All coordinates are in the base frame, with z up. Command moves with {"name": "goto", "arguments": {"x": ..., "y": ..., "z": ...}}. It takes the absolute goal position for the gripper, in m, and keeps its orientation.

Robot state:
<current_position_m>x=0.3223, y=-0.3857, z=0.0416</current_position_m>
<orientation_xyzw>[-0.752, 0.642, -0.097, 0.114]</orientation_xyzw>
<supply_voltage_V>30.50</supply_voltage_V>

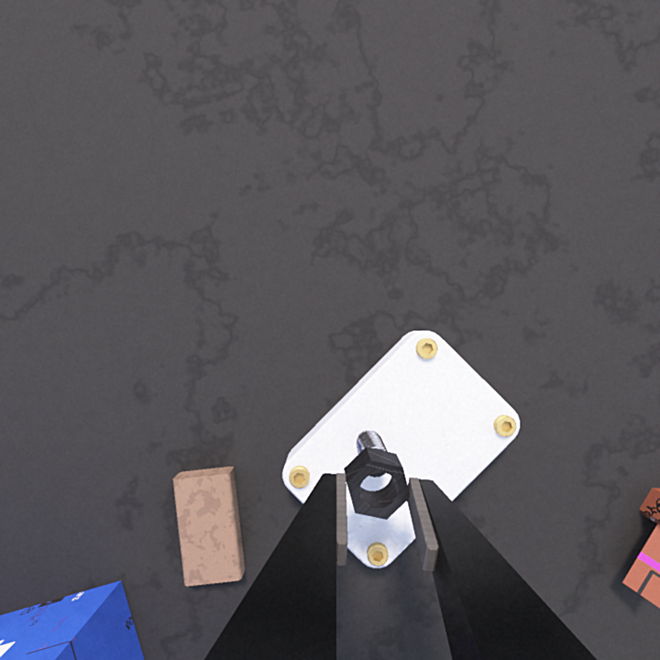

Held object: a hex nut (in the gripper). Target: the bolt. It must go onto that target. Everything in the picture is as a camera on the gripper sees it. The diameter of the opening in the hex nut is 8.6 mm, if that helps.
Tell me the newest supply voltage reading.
30.50 V
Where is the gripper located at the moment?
x=0.3223, y=-0.3857, z=0.0416
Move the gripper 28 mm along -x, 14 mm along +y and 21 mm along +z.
{"name": "goto", "arguments": {"x": 0.2943, "y": -0.3717, "z": 0.0626}}
